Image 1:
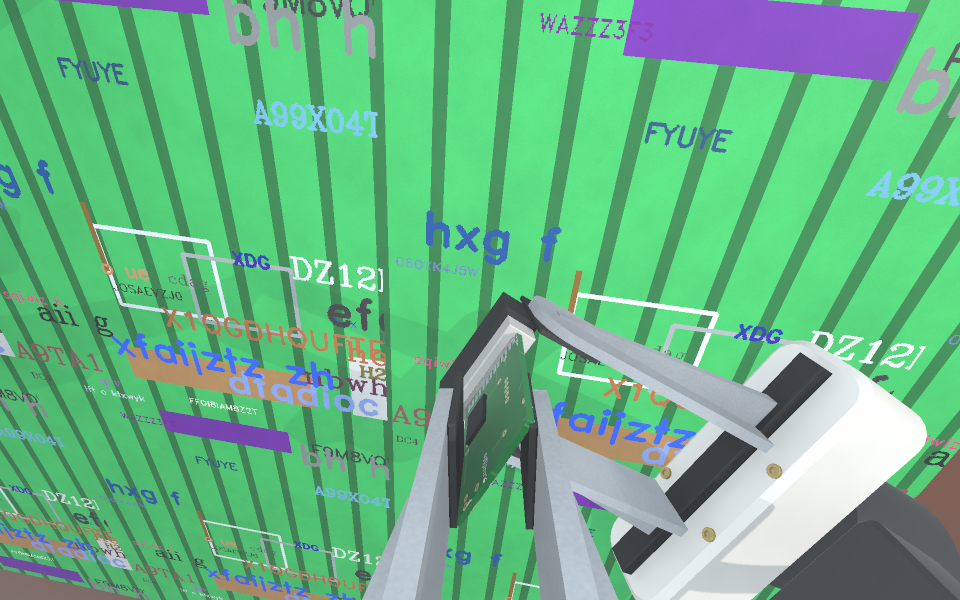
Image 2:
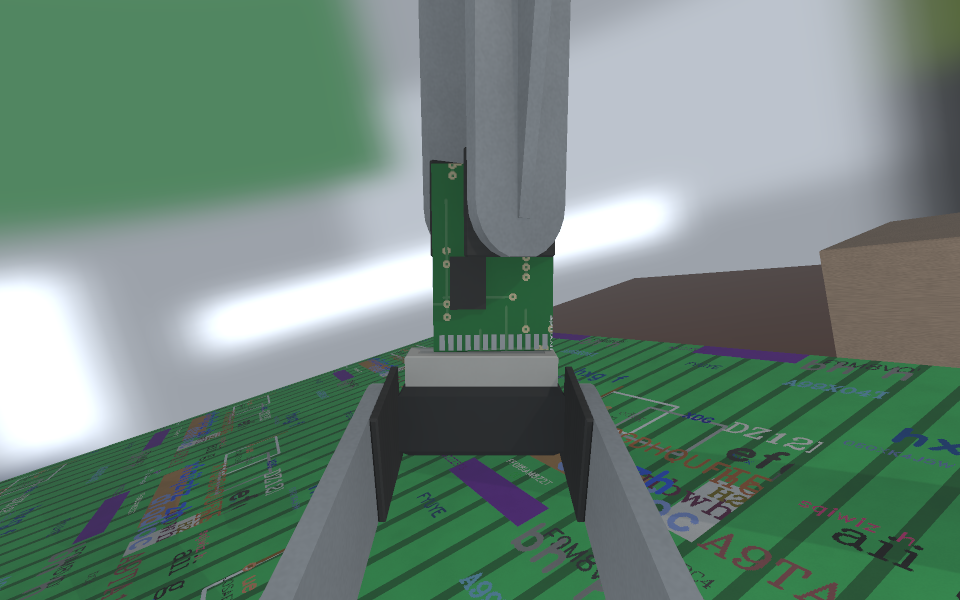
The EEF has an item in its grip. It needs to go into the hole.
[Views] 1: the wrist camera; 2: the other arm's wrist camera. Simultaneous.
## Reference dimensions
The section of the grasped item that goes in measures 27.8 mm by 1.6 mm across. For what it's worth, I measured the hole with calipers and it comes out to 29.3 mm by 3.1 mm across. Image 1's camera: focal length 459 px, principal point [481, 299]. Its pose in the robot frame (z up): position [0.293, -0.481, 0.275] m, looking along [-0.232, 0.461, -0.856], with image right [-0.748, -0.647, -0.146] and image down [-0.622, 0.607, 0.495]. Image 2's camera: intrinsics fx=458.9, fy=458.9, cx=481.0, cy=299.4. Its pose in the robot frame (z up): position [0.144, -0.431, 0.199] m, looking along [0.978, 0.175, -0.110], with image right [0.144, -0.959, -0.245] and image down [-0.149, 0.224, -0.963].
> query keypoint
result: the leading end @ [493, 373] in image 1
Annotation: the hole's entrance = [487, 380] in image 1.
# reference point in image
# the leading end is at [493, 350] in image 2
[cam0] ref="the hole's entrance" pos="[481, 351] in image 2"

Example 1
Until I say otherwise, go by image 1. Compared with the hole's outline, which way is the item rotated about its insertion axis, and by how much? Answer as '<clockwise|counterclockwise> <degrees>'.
counterclockwise 3
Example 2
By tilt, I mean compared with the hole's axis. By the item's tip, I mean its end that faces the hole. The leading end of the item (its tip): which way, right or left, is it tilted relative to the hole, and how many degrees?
Right, 3°
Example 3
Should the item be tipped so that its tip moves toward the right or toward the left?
Its tip should move toward the left.
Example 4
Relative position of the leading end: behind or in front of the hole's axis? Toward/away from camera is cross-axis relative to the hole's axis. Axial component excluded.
In front
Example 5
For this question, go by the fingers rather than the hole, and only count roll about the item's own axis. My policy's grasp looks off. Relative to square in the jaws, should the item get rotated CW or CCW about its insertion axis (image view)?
CCW
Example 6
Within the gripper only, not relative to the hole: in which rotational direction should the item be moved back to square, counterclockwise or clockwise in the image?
Counterclockwise
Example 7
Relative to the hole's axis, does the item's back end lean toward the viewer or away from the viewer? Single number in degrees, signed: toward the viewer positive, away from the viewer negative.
+2
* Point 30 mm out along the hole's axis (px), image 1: [492, 448]
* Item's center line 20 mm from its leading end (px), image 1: [492, 411]
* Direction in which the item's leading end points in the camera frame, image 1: [0.03, -0.30, 0.95]
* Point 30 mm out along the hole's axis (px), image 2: [481, 222]
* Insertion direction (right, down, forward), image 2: [0.00, 0.99, 0.15]
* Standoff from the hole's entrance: 0.2 mm
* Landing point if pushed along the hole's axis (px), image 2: [493, 351]
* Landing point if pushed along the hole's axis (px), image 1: [493, 373]
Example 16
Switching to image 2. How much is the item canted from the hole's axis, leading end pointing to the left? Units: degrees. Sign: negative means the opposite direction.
0
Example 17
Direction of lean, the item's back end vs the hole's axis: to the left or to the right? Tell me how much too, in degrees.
0°
